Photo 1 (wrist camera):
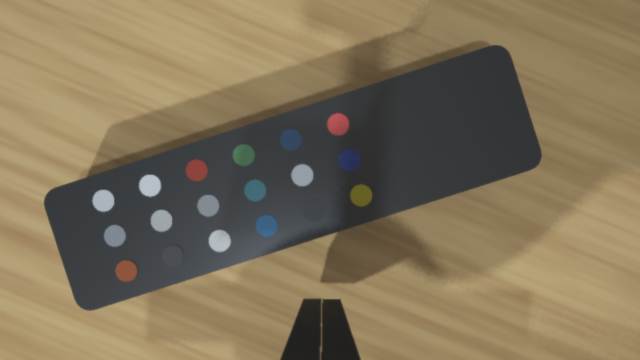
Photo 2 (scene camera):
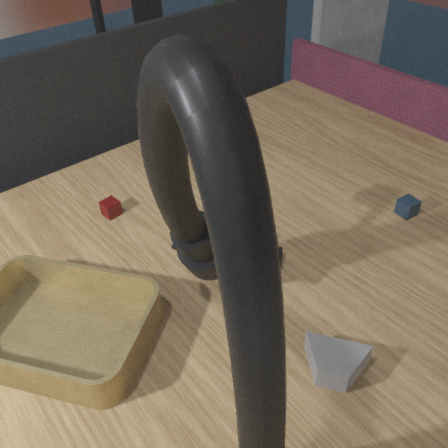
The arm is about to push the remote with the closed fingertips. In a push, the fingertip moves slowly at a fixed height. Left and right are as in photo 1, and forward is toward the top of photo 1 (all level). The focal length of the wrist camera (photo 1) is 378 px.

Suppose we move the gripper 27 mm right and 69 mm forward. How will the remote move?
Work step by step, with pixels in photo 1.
The push goes from [321, 305] to [401, 105].
In photo 1, it goes mostly up.
The center of mass is at [292, 178].
The push's line passes right of the center of mass.
Pushing up, right of the center of mass, turns it counterclockwise.
Answer: It slides, and turns counterclockwise by about 25° (seen from above).

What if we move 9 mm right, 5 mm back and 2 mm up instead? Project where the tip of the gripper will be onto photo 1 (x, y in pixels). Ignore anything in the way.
[348, 321]
